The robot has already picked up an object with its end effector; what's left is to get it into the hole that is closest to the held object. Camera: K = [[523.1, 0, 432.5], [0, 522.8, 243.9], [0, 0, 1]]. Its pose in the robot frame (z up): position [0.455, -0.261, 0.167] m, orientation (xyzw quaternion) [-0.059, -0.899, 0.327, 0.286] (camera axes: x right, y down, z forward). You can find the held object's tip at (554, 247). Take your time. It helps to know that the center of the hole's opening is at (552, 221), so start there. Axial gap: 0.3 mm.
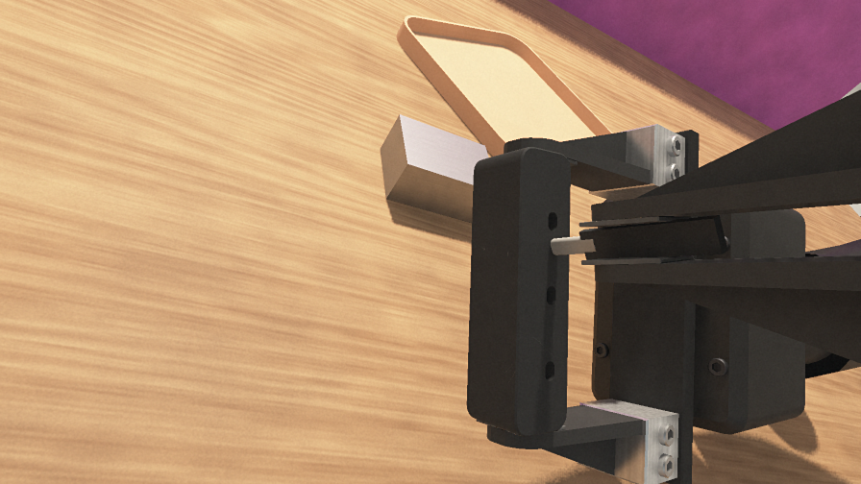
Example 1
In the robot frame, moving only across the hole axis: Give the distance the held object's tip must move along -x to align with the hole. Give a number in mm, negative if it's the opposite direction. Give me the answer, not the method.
-0.5
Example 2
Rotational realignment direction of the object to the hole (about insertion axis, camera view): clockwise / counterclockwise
clockwise
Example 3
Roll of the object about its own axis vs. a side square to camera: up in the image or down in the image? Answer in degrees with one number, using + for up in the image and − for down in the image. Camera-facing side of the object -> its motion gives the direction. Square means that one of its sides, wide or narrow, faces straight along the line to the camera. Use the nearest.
-16.1
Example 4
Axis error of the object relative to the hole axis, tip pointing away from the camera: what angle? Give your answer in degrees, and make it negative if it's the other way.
0.4
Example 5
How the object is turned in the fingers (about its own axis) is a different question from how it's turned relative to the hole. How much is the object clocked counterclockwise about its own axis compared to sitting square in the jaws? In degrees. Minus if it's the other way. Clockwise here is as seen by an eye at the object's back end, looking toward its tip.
16.9
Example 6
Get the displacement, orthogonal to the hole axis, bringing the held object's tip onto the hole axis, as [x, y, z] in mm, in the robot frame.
[0.5, -4.4, 3.3]
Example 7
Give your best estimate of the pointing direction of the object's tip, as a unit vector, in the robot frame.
[-0.01, -0.58, -0.82]
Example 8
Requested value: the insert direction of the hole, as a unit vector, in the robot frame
[0.00, -0.59, -0.80]
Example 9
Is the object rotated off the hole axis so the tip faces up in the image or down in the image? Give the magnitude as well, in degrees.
1.3 degrees down
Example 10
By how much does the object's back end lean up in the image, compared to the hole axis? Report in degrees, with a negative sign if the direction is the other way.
1.3
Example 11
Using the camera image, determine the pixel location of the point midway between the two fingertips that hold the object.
(599, 242)
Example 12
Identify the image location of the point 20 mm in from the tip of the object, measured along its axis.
(636, 240)
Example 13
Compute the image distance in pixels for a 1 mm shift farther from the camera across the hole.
3.3
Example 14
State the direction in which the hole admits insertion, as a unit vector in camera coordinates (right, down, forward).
[-0.56, 0.04, 0.83]
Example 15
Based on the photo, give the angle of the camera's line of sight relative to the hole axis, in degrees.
47.0
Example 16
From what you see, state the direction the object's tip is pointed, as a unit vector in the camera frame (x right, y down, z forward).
[-0.55, 0.06, 0.83]
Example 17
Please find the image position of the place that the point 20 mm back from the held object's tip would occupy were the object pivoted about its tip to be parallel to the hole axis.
(637, 243)
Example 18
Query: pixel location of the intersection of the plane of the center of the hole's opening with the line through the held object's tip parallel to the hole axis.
(553, 247)
